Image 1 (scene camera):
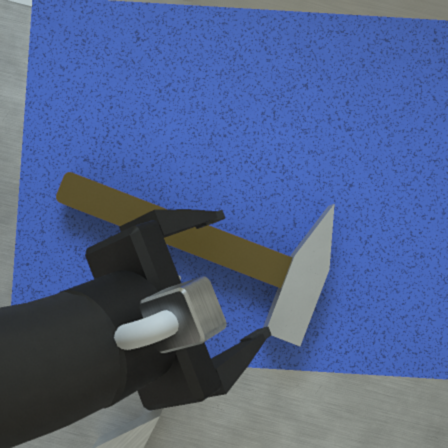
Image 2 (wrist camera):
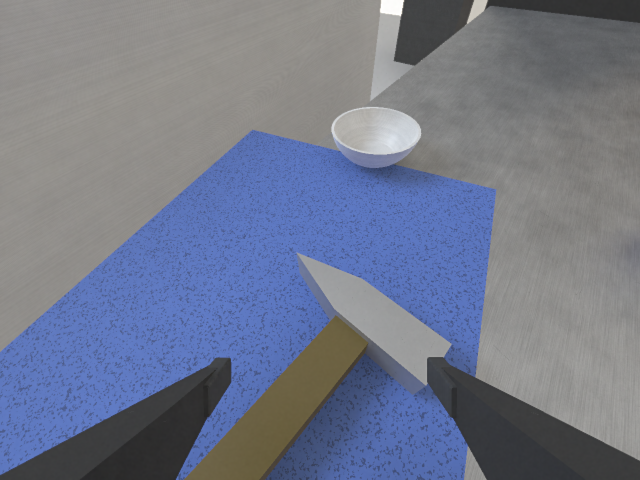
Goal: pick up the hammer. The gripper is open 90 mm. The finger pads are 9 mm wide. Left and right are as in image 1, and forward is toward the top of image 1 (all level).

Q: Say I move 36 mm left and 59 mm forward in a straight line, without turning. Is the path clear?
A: Yes
